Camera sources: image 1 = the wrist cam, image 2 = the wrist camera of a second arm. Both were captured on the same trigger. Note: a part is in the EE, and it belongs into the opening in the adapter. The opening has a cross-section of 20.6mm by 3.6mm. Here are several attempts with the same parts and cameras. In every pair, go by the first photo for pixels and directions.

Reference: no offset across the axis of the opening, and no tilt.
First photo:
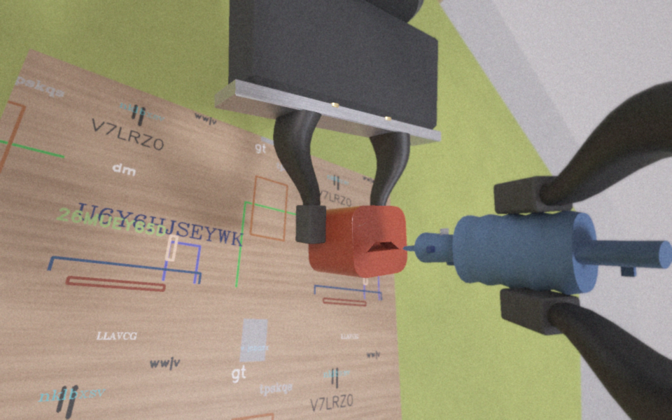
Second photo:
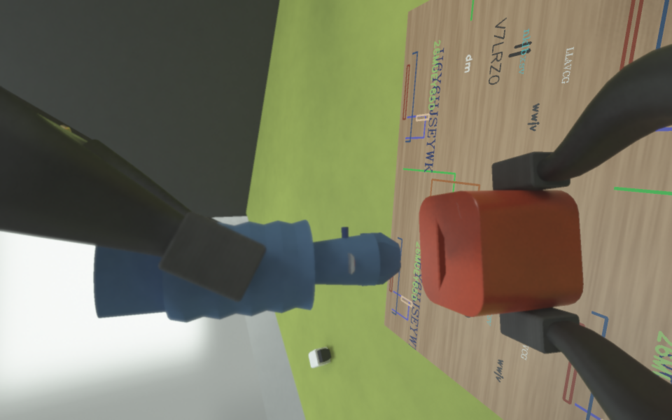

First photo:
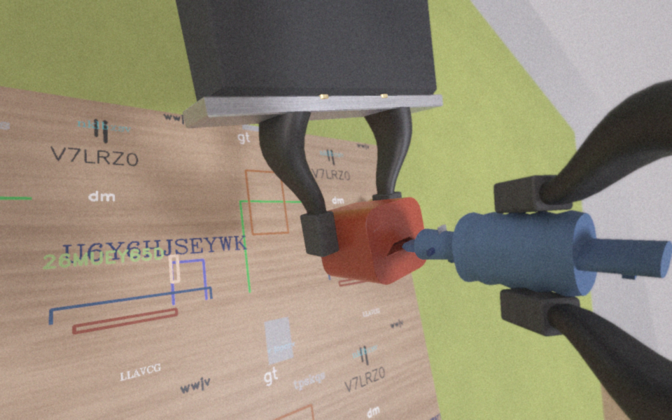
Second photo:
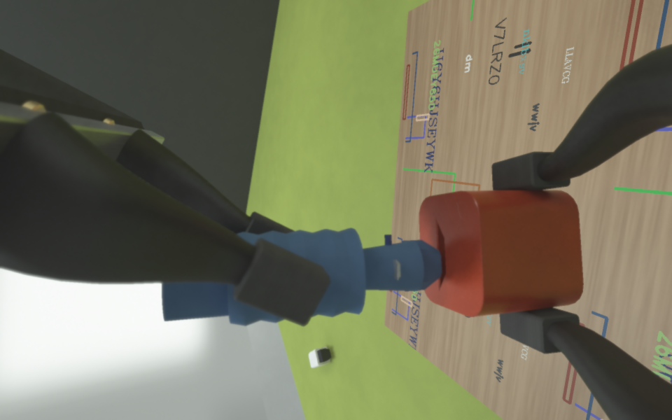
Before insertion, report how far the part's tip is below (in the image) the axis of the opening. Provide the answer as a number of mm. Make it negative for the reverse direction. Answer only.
-0.7

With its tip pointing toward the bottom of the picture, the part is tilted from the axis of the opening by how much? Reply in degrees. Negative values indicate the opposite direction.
-2
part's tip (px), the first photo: (407, 242)
